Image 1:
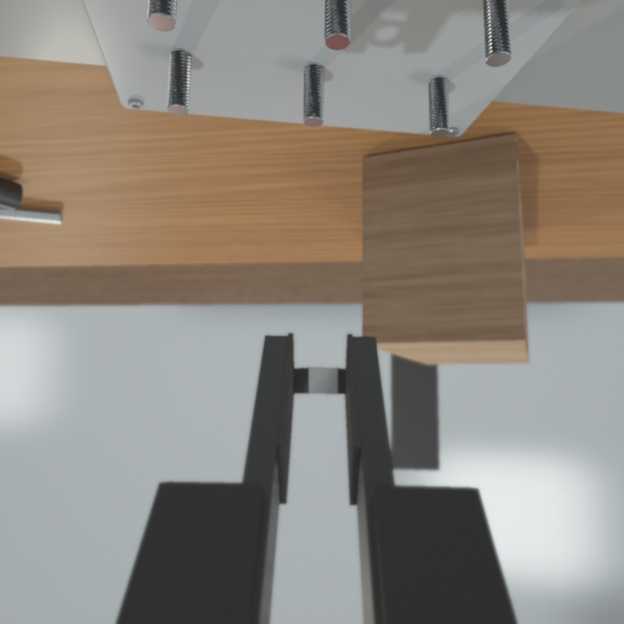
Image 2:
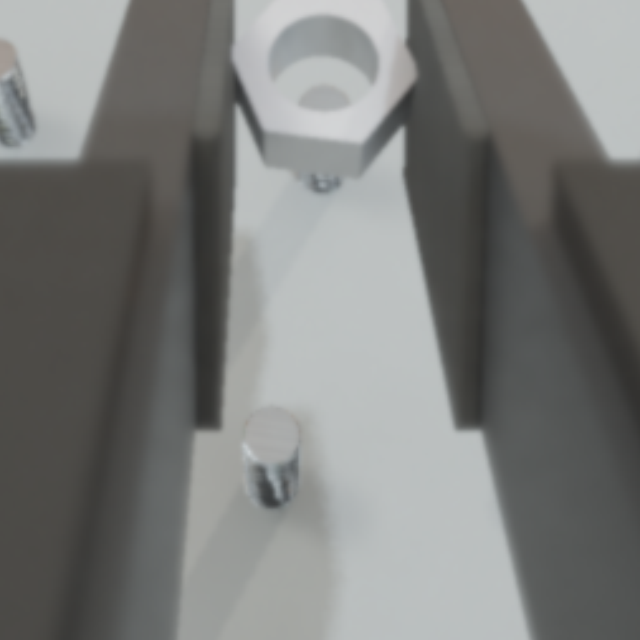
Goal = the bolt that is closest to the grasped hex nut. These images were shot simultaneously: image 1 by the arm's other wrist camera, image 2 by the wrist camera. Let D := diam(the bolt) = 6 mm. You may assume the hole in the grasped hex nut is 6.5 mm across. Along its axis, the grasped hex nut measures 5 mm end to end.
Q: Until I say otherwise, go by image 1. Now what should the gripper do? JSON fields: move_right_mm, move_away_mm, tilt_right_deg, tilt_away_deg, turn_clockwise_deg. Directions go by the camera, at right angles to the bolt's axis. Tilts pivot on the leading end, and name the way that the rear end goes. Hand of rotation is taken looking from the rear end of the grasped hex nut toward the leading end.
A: {"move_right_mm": 3.1, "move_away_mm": 1.6, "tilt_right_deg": 0, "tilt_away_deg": 0, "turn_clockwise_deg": 0}
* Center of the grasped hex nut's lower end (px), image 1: (319, 368)
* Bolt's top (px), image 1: (337, 42)
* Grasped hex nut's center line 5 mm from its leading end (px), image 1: (319, 393)
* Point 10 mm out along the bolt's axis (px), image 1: (337, 84)
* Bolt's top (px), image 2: (271, 435)
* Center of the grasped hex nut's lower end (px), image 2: (322, 103)
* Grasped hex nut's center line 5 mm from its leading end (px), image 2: (323, 62)
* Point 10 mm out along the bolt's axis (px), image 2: (271, 403)
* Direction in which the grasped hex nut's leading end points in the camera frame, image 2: [0.01, 0.57, 0.82]
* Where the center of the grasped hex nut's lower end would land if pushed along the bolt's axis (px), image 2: (303, 451)
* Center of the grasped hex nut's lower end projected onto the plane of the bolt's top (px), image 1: (323, 38)
